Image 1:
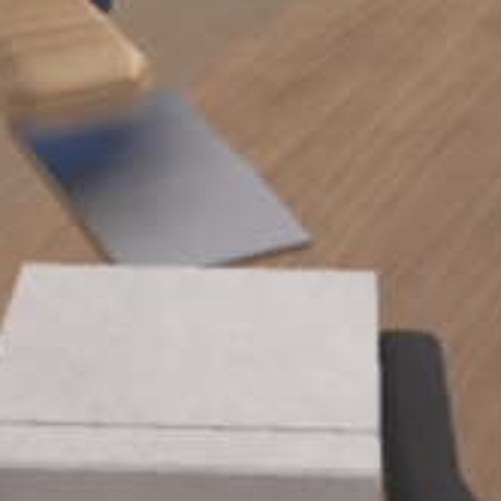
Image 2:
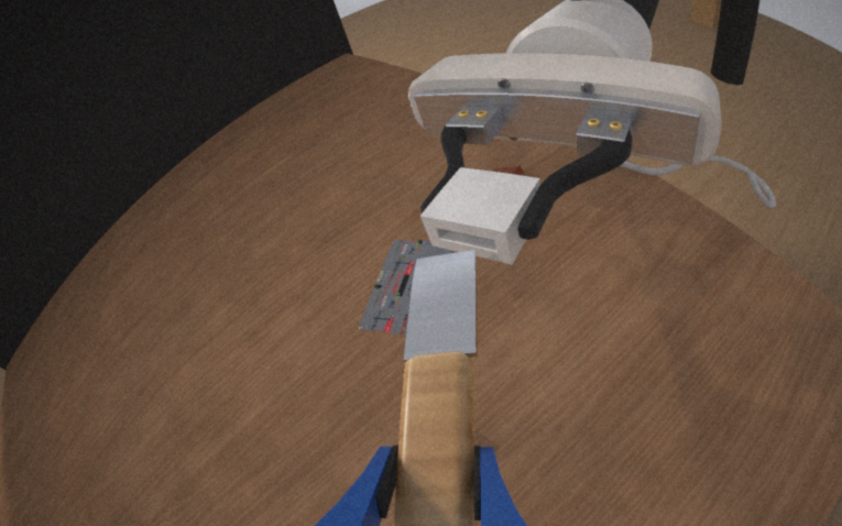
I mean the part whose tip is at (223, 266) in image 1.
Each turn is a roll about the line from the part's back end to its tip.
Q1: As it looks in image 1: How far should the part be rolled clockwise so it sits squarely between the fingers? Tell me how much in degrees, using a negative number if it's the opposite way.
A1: -10
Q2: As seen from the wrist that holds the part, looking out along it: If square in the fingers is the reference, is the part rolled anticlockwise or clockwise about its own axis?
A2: anticlockwise
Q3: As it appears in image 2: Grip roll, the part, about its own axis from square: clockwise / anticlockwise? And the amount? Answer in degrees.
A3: anticlockwise, 10°
